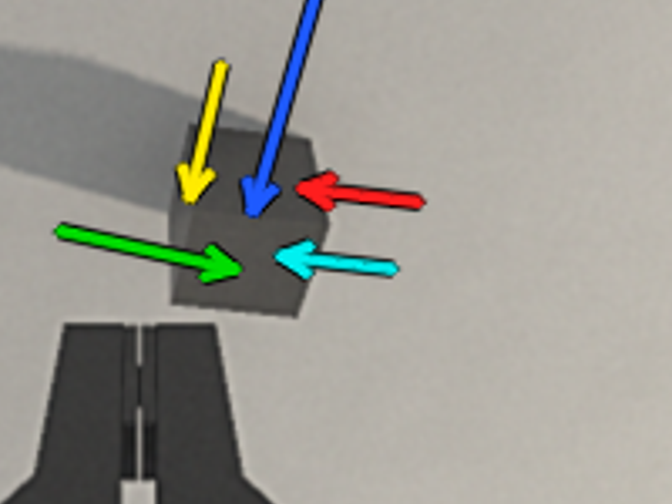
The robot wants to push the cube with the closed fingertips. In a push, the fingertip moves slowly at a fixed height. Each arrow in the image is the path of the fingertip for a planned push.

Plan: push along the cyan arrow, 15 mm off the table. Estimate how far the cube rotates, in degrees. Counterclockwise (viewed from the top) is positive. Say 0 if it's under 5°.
-14
